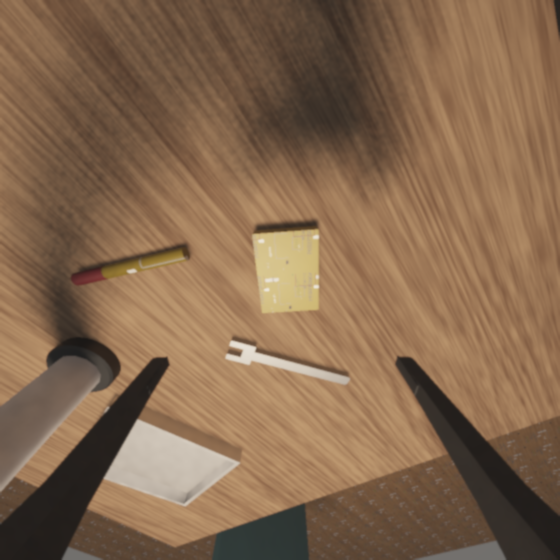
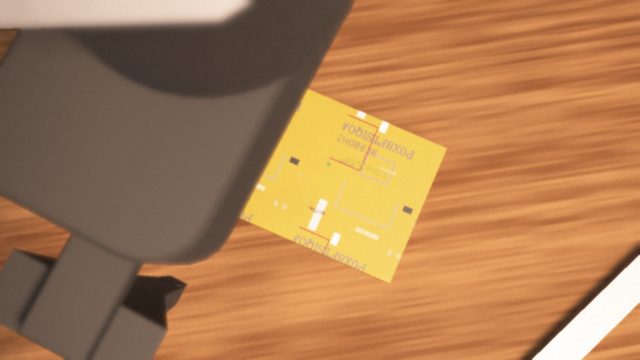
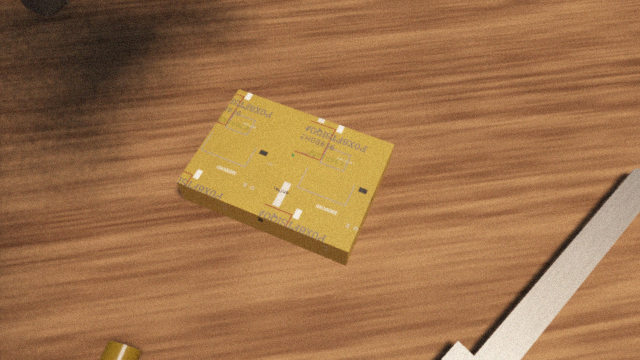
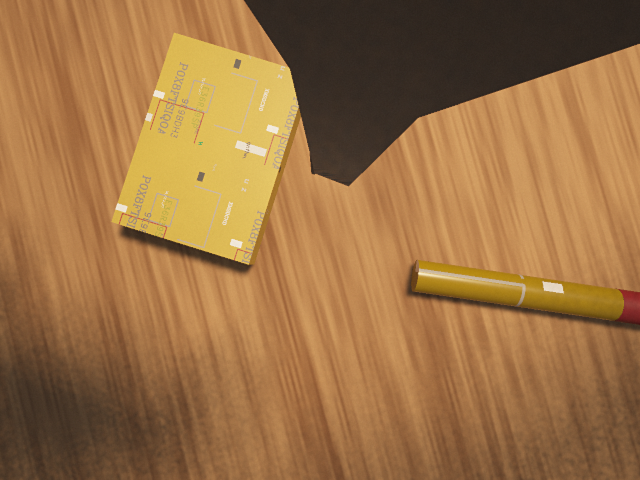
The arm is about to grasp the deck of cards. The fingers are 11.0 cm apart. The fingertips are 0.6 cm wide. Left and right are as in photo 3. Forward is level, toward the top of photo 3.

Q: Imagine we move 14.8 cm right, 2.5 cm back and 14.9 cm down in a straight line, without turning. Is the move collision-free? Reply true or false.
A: true
